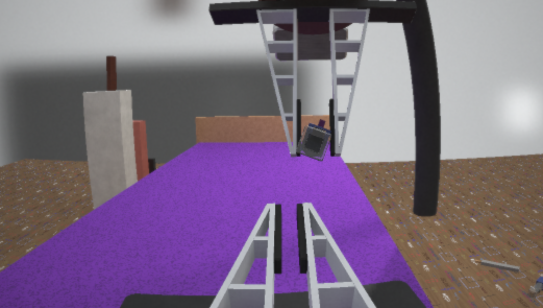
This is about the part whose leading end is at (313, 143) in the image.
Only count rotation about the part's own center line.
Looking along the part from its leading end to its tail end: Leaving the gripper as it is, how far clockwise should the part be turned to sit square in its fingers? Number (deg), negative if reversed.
-20.2
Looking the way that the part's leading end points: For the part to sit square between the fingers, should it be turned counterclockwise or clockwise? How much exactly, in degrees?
clockwise, 20.2 degrees
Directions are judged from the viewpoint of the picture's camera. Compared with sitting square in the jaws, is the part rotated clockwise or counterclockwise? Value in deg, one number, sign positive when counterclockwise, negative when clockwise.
-20.2
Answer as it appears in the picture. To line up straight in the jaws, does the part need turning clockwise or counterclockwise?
counterclockwise
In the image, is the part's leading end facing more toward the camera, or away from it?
toward
